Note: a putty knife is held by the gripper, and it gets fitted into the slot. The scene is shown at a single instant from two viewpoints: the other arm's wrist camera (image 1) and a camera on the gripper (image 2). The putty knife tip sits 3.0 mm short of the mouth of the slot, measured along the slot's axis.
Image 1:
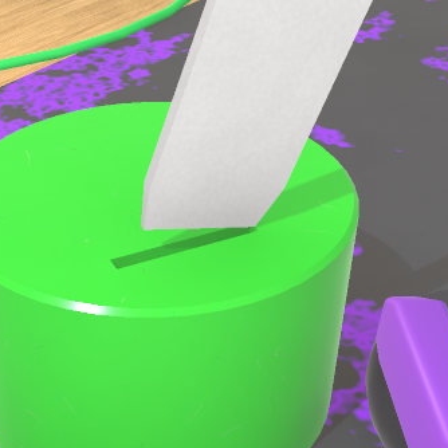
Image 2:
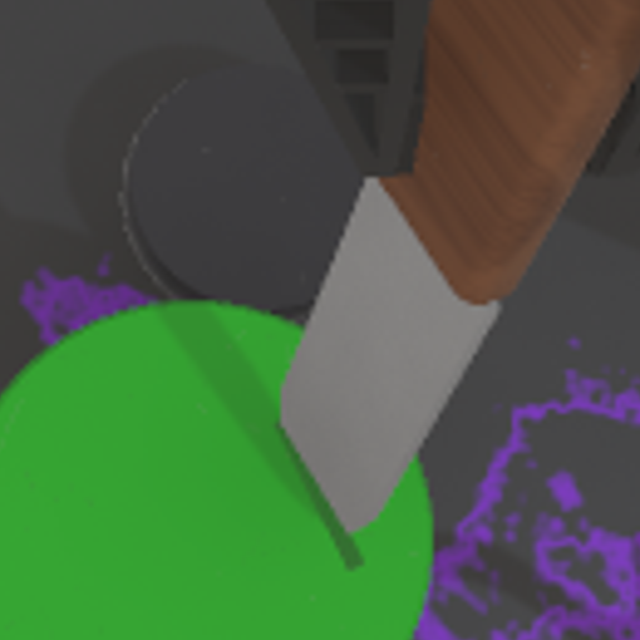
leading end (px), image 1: (199, 226)
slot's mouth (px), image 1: (185, 245)
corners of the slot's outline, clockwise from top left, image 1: (109, 259), (249, 222), (258, 230), (117, 269)
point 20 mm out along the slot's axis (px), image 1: (187, 130)
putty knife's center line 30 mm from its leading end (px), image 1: (269, 54)
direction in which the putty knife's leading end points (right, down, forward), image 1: [-0.26, 0.72, 0.64]
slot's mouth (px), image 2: (318, 493)
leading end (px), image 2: (316, 476)
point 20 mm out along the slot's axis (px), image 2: (345, 475)
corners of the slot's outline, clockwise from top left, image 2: (273, 423), (289, 415), (365, 562), (348, 571)
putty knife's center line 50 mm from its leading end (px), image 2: (401, 303)
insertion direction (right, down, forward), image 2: [-0.17, 0.36, 0.92]
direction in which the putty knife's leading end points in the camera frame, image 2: [-0.20, 0.62, 0.76]
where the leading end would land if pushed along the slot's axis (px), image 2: (313, 479)
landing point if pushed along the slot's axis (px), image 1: (199, 242)
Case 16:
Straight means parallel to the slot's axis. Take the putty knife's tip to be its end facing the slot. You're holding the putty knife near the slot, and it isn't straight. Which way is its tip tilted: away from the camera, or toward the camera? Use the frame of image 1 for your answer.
away
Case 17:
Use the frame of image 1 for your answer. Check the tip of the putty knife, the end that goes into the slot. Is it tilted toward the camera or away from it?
Away from it
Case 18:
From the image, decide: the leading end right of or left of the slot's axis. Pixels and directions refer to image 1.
right
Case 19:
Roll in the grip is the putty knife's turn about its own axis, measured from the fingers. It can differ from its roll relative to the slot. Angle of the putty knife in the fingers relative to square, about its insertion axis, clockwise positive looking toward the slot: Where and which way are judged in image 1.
-30°
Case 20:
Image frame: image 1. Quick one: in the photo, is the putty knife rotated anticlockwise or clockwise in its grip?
It's rotated anticlockwise in its grip.
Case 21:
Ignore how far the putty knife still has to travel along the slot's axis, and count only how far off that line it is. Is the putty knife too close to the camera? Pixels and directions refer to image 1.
No.
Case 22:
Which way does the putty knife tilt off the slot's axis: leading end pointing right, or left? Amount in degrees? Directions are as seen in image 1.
left, 17 degrees
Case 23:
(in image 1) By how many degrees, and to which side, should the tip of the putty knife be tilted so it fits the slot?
17° to the right
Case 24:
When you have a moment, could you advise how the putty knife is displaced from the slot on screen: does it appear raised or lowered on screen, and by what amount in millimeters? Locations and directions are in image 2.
Raised, 2.2 mm
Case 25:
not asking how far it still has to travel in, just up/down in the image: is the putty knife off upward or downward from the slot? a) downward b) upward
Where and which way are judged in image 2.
b
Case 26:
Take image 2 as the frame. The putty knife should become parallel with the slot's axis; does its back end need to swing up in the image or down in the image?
down
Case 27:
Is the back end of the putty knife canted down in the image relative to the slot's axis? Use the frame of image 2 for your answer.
no
